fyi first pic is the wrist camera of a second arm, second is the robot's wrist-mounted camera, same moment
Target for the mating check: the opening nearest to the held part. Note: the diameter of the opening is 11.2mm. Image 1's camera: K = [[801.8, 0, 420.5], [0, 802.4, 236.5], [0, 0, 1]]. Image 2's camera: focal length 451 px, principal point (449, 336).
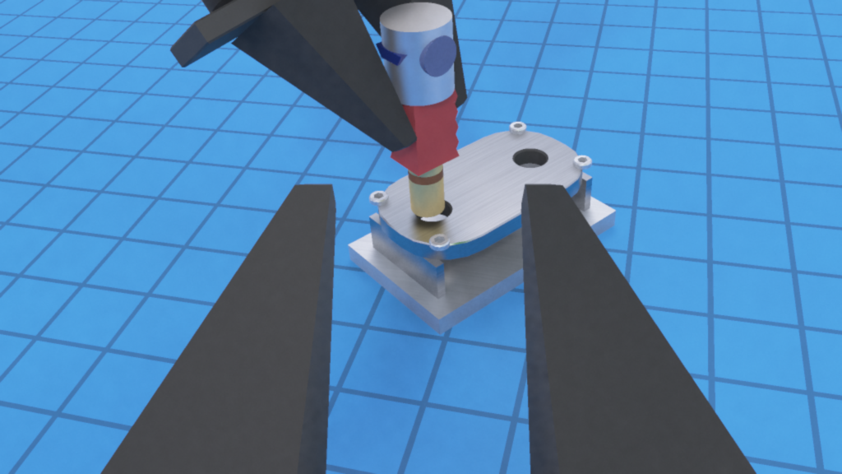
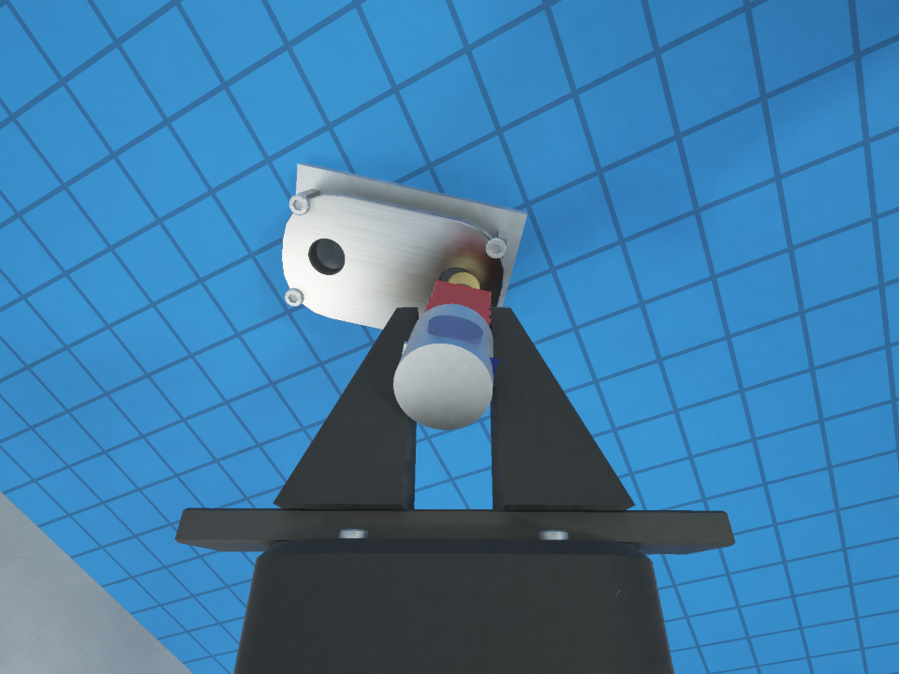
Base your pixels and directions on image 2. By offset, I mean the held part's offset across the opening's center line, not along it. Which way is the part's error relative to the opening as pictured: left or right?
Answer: Right

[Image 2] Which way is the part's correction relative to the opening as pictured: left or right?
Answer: Left

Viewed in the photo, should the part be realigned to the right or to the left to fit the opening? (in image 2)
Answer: Left
